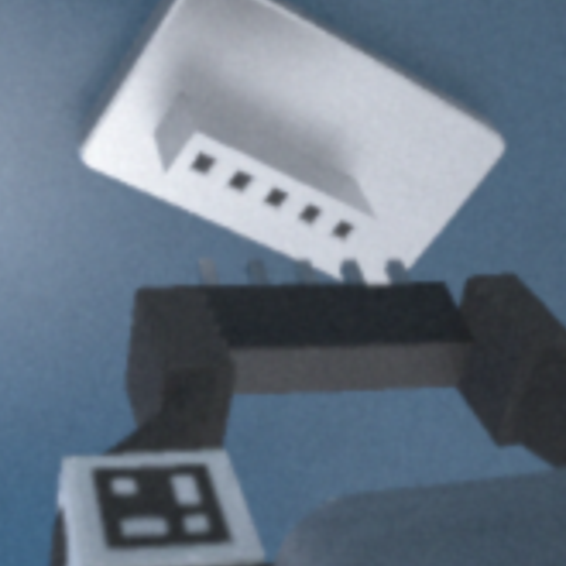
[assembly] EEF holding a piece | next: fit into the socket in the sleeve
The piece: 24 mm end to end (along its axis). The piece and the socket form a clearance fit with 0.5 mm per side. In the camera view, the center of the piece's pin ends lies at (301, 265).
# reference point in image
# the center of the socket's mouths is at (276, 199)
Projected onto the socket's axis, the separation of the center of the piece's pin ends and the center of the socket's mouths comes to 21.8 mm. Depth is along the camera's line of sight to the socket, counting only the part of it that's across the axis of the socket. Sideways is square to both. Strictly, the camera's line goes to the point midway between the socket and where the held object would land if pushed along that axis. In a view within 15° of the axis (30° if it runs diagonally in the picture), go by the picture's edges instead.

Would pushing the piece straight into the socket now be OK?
No. Roll the piece 26° clockwise, as seen from its tail end. Move the piece 3 mm to the far side. Then push it straight in.
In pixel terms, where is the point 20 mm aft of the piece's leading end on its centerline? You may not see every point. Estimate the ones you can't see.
(333, 351)
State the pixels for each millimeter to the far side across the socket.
4.5
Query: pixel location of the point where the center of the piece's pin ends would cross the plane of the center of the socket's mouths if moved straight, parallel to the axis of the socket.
(269, 187)
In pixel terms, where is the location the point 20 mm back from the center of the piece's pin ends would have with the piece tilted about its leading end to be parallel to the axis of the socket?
(334, 351)
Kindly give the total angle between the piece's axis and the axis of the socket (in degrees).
1°
